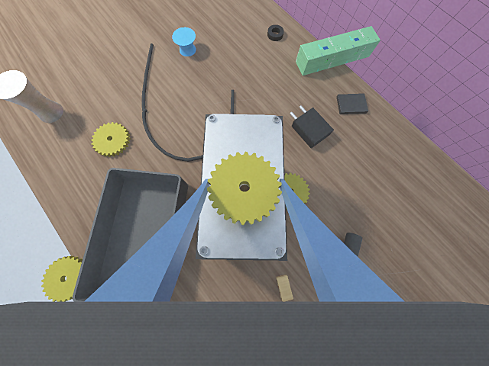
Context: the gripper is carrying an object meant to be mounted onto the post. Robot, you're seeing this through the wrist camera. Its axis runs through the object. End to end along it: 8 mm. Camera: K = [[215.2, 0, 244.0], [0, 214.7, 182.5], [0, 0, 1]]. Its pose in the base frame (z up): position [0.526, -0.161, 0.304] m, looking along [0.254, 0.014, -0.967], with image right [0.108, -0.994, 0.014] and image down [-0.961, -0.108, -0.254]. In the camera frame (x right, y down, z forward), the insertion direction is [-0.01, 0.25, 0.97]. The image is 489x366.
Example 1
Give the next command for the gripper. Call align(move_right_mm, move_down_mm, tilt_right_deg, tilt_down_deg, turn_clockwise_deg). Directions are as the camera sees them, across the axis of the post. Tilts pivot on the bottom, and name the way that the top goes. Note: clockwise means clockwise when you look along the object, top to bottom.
align(0.1, 0.0, 0, 0, 0)

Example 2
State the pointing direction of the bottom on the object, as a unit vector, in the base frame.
[0.00, 0.00, -1.00]

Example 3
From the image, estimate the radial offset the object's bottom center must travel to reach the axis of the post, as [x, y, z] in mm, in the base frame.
[0.0, -0.1, 0.0]

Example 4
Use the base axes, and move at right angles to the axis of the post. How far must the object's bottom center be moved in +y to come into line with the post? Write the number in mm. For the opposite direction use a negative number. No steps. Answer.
-0.1
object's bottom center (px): (244, 188)
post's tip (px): (244, 189)
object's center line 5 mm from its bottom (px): (244, 187)
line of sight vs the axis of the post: 13°
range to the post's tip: 16.4 cm
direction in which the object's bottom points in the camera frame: [-0.02, 0.25, 0.97]
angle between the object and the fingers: 37°

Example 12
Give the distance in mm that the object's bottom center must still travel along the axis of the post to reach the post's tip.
Can't tell exactly from nearly end-on: about 0 to 10 mm. A look from the side would settle it.
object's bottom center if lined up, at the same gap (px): (244, 188)
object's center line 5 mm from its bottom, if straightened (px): (244, 187)
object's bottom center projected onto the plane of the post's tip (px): (244, 189)
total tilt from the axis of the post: 0°
